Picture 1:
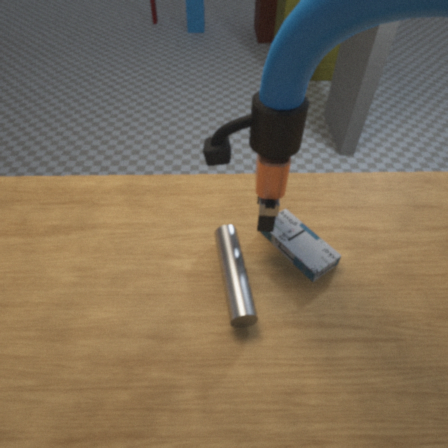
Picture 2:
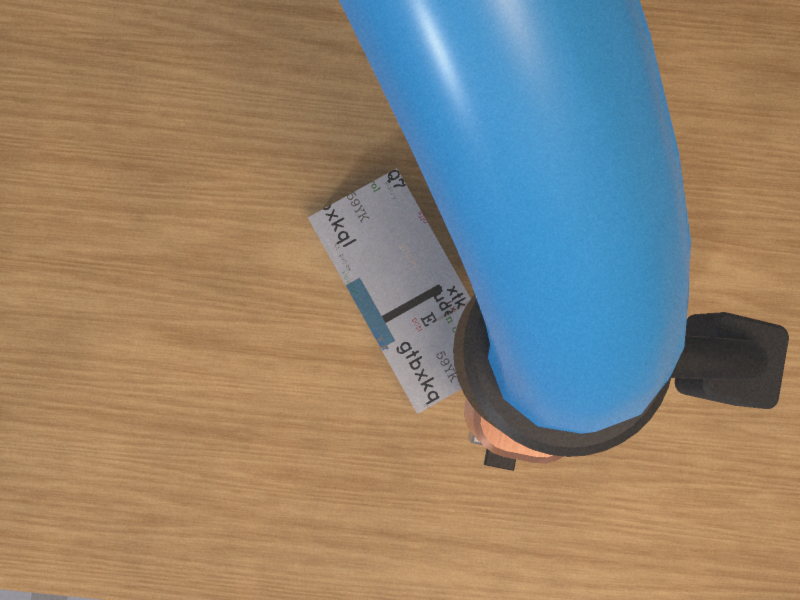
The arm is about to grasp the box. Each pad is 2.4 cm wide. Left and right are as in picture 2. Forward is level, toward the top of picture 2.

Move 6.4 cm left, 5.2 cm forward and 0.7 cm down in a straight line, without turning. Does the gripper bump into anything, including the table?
No
